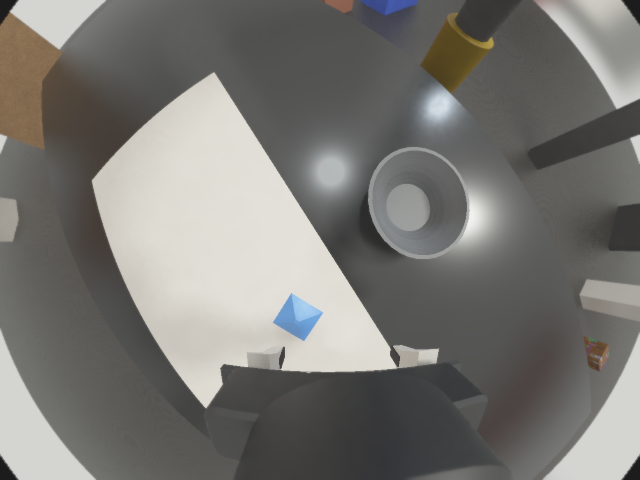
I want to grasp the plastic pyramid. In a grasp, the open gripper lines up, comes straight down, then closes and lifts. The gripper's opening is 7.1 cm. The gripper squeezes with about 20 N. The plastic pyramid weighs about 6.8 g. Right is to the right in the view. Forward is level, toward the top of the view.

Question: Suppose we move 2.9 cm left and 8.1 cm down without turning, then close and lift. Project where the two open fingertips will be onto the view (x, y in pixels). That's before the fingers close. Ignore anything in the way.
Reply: (267, 316) and (338, 318)

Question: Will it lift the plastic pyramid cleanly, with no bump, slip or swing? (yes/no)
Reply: no
